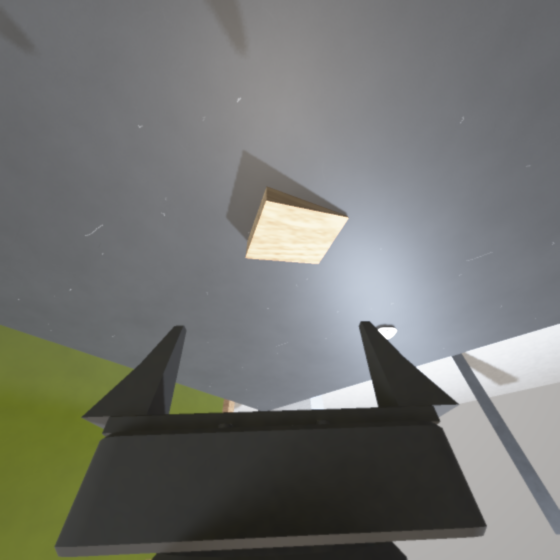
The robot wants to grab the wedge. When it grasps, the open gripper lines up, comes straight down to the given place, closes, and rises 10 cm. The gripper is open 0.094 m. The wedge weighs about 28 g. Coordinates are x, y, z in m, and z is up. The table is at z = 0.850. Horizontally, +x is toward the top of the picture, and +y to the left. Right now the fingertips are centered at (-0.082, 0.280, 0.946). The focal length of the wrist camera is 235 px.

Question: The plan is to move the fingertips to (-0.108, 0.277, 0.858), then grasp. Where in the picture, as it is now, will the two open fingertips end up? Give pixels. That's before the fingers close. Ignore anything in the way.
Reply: (223, 258) and (329, 257)

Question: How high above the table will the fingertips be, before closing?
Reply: 0.008 m

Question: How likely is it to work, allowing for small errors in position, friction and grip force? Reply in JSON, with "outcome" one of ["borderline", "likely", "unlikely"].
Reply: {"outcome": "unlikely"}

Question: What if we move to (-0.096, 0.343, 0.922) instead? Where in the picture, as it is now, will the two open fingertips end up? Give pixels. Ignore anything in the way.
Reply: (103, 310) and (249, 307)

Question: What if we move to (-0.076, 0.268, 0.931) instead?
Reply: (210, 298) and (375, 295)
